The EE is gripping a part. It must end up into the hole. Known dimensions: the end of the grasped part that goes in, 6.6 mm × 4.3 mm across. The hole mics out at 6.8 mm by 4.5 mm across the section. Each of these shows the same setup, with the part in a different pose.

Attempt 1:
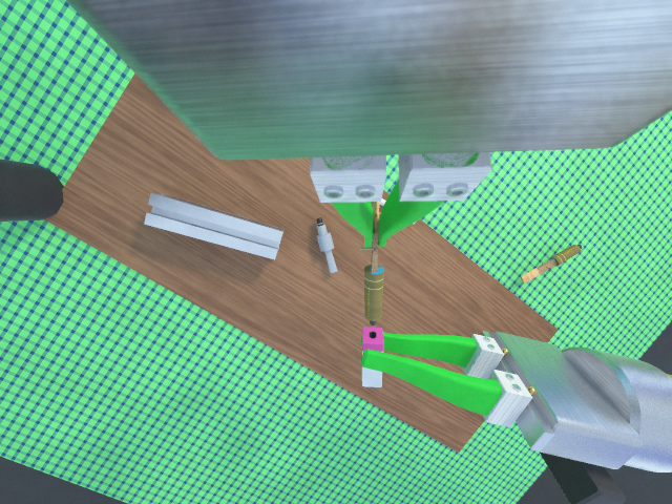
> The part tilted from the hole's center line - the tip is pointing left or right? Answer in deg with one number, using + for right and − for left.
0

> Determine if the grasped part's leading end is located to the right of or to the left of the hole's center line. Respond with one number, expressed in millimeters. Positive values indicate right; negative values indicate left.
0.0

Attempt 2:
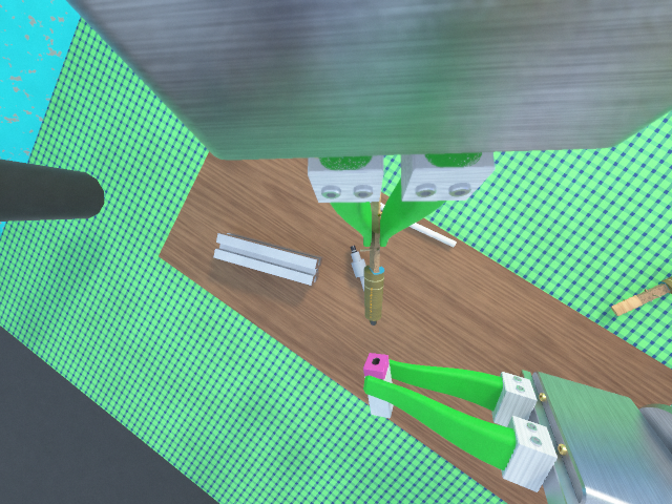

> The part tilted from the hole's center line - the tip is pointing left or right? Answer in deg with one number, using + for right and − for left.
-8

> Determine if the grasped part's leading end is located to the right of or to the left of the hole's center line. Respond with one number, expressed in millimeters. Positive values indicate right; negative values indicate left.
+2.0

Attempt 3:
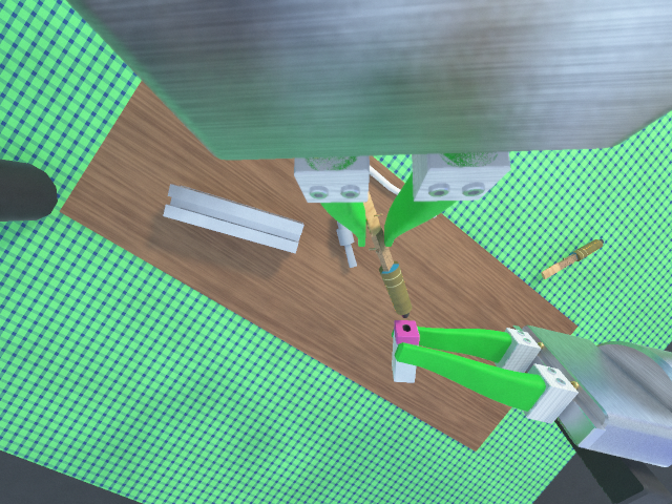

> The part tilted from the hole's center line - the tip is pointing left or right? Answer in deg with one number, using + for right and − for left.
+18

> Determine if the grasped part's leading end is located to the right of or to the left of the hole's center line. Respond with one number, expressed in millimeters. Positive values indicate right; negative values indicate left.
-1.1

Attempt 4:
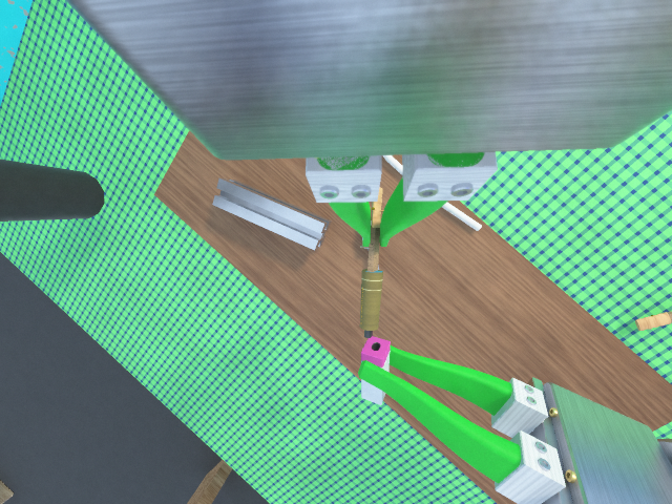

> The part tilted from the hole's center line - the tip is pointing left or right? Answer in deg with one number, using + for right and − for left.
-3

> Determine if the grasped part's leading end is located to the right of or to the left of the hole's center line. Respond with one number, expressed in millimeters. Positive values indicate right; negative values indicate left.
-4.8

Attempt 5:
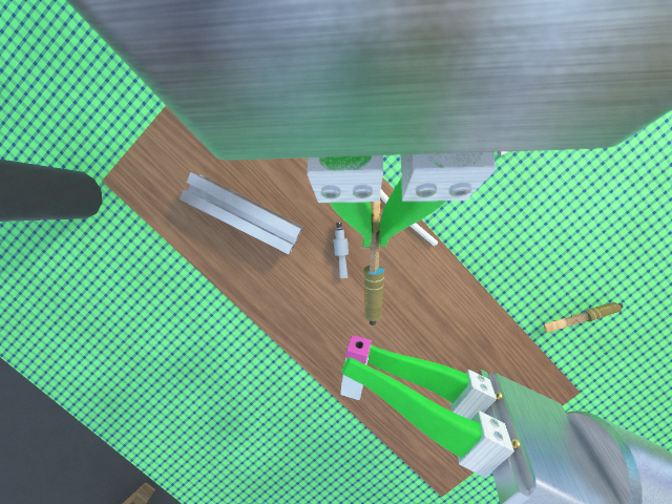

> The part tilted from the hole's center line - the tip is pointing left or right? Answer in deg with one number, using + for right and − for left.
+7

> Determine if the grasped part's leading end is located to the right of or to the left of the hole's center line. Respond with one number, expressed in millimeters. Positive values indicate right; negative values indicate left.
+6.5

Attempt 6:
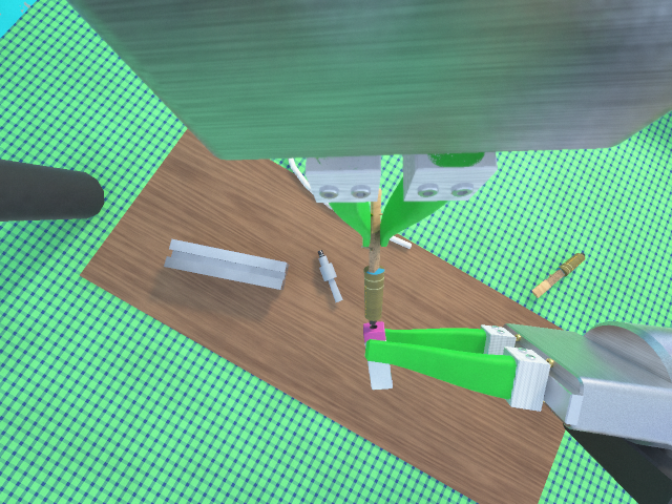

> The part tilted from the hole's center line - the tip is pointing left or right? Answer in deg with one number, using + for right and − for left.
-8

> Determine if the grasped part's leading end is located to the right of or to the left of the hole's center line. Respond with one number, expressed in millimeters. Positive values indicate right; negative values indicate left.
+0.1
